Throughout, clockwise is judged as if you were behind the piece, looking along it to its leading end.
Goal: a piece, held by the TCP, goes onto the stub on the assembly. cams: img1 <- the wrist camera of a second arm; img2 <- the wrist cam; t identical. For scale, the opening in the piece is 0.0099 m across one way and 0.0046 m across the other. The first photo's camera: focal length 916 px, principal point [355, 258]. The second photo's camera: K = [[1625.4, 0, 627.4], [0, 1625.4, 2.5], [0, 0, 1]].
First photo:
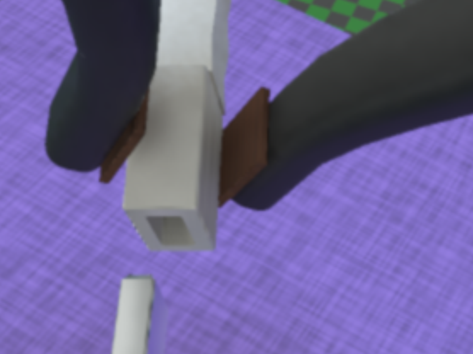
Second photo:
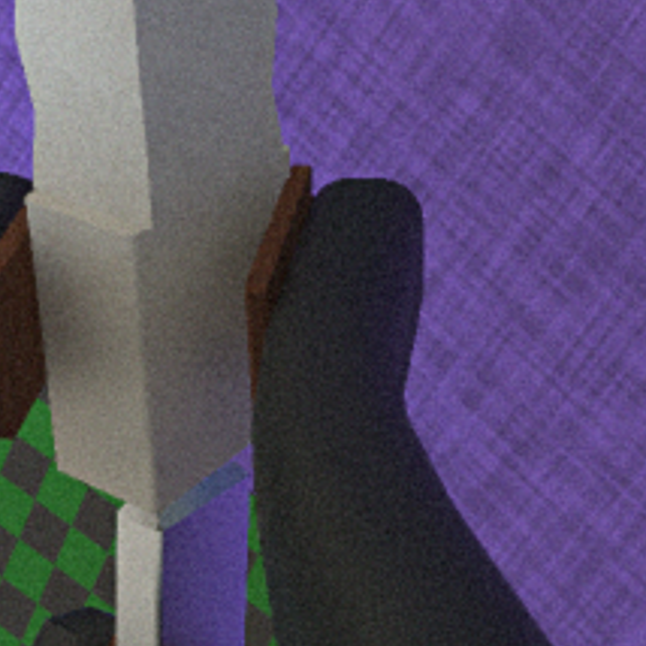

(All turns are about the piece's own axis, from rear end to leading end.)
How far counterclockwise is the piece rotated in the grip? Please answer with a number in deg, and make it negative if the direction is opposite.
-31
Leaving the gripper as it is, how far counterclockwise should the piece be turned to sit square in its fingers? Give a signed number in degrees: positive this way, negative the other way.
31
